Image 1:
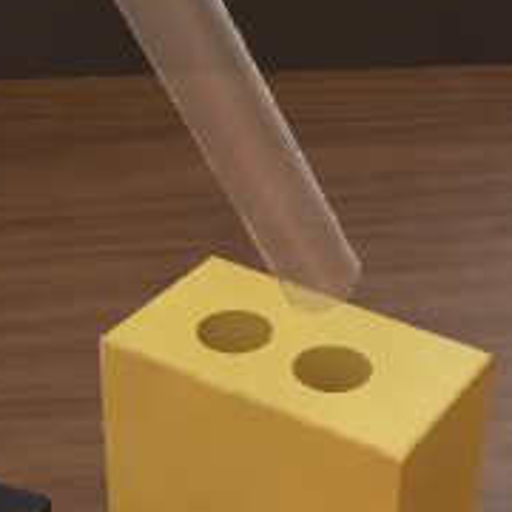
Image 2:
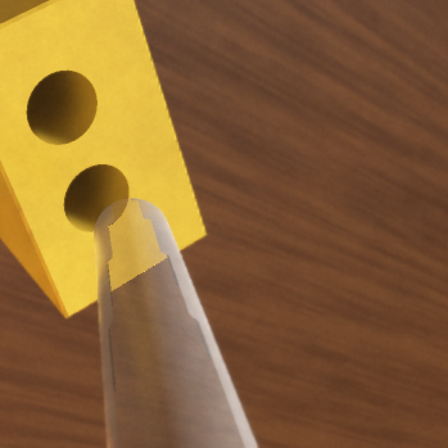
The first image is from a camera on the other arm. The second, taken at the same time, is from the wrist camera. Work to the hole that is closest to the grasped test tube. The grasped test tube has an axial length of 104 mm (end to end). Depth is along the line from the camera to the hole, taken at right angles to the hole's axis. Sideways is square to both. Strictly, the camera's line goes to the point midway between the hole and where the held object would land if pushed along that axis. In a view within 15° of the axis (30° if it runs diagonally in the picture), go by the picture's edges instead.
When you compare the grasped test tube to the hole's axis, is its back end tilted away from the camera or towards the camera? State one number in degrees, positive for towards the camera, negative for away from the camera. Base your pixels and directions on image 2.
24
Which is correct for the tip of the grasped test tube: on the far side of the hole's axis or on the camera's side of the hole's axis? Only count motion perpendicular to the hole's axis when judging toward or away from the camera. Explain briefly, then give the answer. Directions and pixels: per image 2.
Image 2: tip at [131, 233], hole at [97, 198]
Image 1: tip at [325, 286], hole at [332, 368]
Let g be the gap along the axis, d the offset away from image 2's camera, and s the offset downward in image 2
s ≈ 0.9 mm
In image 2 it looks 8.9 mm out along the axis: 0.57 g + 0.82 d = 8.9
In image 1 it looks 14.2 mm out along the axis: 0.81 g - 0.05 d - 0.58 s = 14.2
Solving: g = 18.1 mm, d = -1.7 mm
=> Camera's side
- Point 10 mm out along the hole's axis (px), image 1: [334, 322]
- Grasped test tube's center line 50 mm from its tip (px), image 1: [199, 57]
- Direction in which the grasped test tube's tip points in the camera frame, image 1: [0.39, 0.73, 0.57]
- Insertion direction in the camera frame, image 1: [-0.04, 0.87, 0.49]
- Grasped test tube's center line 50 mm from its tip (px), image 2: [159, 357]
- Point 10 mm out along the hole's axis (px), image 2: [119, 217]
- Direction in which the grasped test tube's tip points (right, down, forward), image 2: [0.02, -0.19, 0.98]
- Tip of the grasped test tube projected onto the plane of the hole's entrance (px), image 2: [88, 197]
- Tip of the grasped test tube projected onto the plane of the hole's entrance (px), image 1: [322, 370]
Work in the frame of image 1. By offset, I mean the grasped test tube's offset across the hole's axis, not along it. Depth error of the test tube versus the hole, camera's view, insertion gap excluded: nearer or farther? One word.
nearer
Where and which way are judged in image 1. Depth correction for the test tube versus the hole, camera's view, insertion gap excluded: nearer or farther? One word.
farther
